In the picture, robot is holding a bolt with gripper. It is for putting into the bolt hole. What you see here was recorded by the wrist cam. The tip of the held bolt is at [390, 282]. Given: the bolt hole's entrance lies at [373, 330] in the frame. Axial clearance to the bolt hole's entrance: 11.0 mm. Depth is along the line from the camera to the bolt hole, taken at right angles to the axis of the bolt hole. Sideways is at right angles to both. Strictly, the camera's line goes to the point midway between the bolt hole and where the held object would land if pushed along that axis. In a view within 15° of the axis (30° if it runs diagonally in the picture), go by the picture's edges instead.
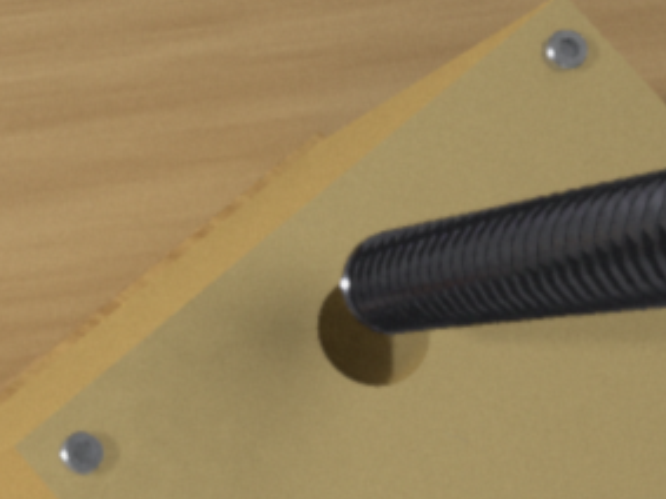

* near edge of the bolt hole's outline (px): [322, 350]

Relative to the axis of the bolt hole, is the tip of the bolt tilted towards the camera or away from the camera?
away
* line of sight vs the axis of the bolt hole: 31°
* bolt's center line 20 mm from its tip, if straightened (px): [500, 236]

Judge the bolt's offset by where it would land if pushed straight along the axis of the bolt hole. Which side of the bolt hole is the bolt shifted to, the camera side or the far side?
The camera side, 2 mm.
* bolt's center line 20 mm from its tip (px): [500, 265]

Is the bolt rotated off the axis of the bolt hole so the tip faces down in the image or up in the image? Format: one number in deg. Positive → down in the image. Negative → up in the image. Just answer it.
-7
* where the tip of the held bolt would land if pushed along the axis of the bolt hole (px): [339, 303]
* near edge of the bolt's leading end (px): [343, 300]
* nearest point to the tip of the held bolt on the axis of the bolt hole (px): [426, 311]
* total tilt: 8°
